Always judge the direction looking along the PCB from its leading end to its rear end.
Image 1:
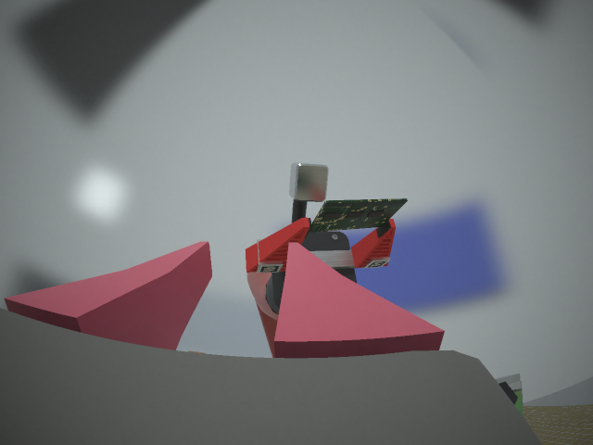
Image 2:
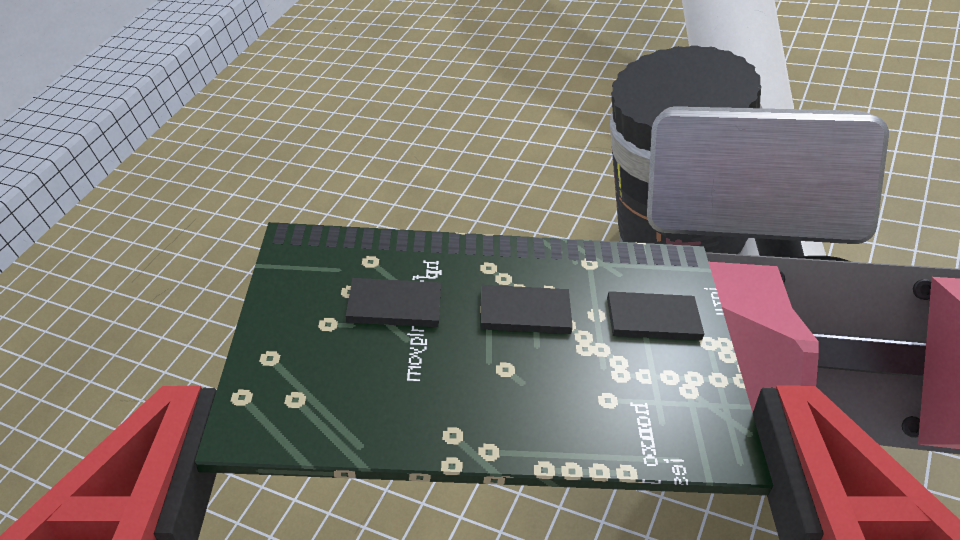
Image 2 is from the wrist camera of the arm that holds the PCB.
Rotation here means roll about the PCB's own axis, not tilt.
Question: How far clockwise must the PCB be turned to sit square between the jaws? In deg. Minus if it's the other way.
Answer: +4
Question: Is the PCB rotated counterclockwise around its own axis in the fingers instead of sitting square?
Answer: yes
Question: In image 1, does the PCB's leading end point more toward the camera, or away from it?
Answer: toward
